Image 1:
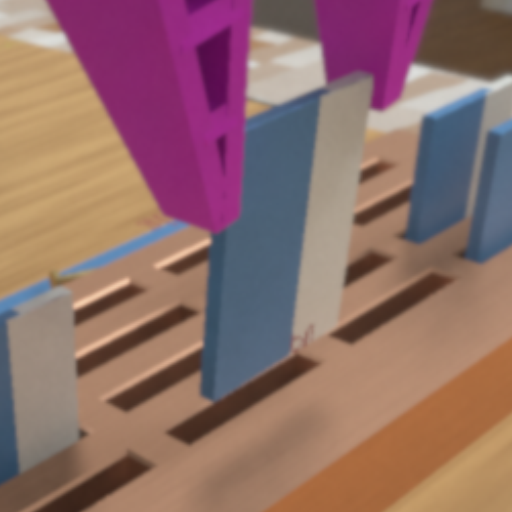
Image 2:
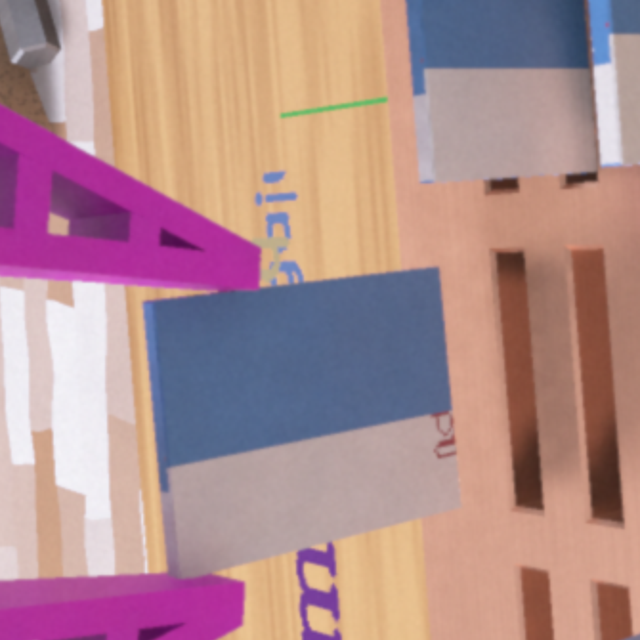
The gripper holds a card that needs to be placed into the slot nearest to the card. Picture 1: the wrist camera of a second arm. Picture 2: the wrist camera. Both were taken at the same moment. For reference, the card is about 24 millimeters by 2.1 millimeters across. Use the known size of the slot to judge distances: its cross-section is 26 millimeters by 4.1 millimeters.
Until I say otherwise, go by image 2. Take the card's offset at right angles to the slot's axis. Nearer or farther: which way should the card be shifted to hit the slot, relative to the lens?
Nearer

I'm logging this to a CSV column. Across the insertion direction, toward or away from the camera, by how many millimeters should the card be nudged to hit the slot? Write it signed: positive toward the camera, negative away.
3.5

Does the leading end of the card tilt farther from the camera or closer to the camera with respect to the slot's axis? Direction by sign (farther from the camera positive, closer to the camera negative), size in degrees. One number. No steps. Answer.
-2
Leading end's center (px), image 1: (270, 360)
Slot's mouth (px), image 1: (246, 393)
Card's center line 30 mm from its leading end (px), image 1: (297, 119)
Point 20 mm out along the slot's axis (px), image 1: (254, 248)
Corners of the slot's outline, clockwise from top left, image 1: (163, 429), (296, 350), (322, 360), (189, 443)
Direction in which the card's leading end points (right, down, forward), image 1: [0.04, 0.81, 0.59]
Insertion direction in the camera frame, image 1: [0.06, 0.82, 0.57]
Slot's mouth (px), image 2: (516, 381)
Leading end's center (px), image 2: (445, 386)
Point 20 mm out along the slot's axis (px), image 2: (362, 412)
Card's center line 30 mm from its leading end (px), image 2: (180, 436)
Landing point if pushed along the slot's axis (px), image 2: (491, 377)
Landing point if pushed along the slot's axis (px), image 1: (267, 405)
